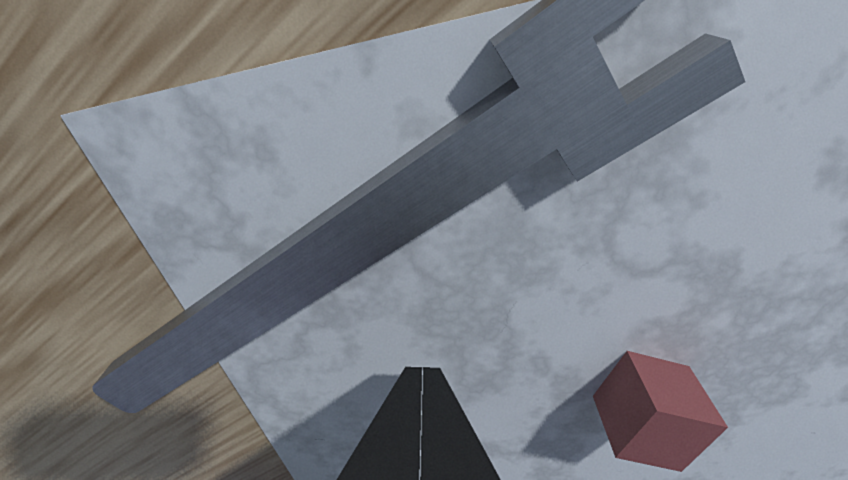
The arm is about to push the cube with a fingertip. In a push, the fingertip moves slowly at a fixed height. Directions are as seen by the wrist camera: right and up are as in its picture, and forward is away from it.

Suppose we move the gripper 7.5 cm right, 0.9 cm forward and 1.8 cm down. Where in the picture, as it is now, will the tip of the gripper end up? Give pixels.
[633, 419]

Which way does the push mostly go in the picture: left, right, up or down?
right

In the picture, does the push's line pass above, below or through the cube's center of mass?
Below it

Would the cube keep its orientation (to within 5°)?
No

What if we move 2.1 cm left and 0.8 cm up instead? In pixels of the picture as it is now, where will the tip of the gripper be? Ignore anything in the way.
[359, 353]
